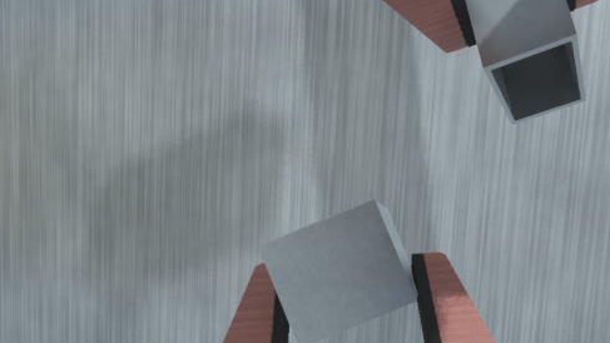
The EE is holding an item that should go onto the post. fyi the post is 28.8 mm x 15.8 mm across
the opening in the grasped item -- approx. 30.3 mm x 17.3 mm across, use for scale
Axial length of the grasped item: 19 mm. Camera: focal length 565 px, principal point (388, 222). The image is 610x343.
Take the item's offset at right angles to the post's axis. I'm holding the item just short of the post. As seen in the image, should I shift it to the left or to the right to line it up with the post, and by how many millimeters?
To the right, 45.8 mm

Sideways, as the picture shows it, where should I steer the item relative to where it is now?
Further right

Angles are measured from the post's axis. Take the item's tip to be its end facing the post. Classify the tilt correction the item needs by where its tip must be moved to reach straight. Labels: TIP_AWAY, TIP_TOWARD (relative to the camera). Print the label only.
TIP_AWAY

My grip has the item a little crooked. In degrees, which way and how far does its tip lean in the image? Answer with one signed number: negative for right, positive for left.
10°

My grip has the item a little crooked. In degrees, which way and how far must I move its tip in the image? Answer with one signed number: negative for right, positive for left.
-10°

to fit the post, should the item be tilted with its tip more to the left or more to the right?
right

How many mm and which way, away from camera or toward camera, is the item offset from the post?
8.2 mm away from the camera.

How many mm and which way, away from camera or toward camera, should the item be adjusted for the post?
8.2 mm toward the camera.
